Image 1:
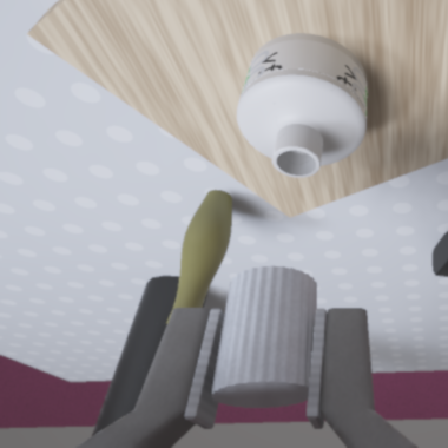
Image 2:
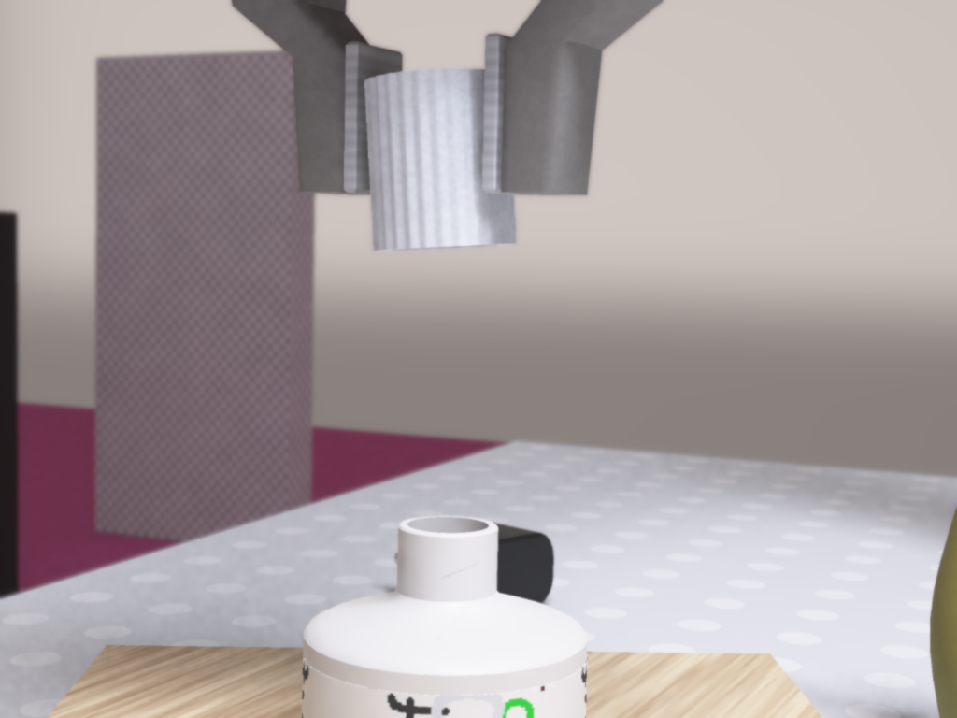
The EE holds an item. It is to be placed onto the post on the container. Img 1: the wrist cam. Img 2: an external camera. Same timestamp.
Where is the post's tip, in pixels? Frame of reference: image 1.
[296, 163]

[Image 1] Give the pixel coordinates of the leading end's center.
[274, 286]

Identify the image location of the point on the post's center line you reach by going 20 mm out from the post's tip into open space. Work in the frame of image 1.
[288, 213]

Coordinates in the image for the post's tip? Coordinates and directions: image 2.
[448, 524]

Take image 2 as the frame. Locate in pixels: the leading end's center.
[445, 247]

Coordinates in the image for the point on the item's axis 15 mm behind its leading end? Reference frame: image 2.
[440, 151]

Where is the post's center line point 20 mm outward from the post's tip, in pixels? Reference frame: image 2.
[450, 401]

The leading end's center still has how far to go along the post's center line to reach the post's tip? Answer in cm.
4.5 cm

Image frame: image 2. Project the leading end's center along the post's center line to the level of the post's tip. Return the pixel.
[439, 527]

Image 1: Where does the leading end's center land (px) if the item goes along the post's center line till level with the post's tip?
[295, 158]

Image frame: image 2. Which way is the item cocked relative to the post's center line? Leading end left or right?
Right

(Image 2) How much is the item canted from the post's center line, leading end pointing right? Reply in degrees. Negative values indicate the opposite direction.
+4.1

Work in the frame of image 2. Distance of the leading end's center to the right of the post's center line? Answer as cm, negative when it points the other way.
-0.1

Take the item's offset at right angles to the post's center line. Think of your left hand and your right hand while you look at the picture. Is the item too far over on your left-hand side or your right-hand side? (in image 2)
It's too far over on the left-hand side.

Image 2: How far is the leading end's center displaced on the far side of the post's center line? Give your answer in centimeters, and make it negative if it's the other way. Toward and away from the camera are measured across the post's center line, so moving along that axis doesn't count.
-0.2

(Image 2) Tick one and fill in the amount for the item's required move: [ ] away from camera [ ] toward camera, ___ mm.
Away from camera, 2 mm

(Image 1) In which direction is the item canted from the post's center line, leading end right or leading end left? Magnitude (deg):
3.5 deg left
